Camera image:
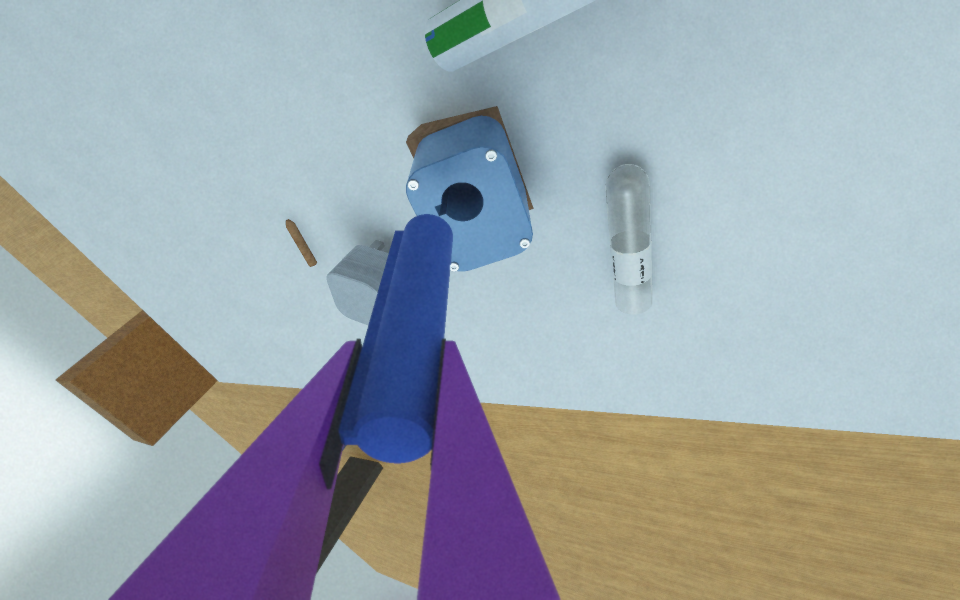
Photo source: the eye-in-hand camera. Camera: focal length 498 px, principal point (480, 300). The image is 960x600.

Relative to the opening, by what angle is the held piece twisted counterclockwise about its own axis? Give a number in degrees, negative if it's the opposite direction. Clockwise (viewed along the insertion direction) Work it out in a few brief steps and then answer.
Across its tip, its midline runs from (403, 235) to (454, 235)
Matched to the opening, that would run from (405, 243) to (452, 226)
So it's rolled about 21° clockwise
Final answer: -21
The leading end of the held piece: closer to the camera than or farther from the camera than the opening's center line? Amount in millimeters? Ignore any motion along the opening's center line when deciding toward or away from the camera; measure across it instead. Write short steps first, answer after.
Tip at (428, 235), opening at (462, 202)
Gap along the axis ≈ 37.5 mm
Pushed straight in, it lands at (435, 192)
Its miss has a component of 5.9 px closer to the camera
Scale that way ≈ 2.11 px/mm
Offset = 5.9 / 2.11 = 2.8 mm
Final answer: closer, 2.8 mm
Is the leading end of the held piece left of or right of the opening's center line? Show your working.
Tip at (428, 235), opening at (462, 202)
Gap along the axis ≈ 37.5 mm
Pushed straight in, it lands at (435, 192)
Its miss has a component of 27.5 px left
Scale that way ≈ 2.29 px/mm
Offset = 27.5 / 2.29 = 12.0 mm
Final answer: left
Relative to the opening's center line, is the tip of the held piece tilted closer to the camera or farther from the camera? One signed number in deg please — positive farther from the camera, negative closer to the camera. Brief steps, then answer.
Tip at (428, 235)
50 mm back along its center line: (414, 318)
If it were straight, that would be at (414, 318)
The difference has a component of 0.0 px farther from the camera
At about 2.64 px/mm, that's 0.0 / 2.64 = 0.0 mm
Its tail end leans asin(0.0 / 50) = 0° that way
Final answer: 0
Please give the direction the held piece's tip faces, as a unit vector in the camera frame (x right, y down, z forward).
[0.00, -0.60, 0.80]
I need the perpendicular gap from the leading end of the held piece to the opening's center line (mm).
12.3 mm
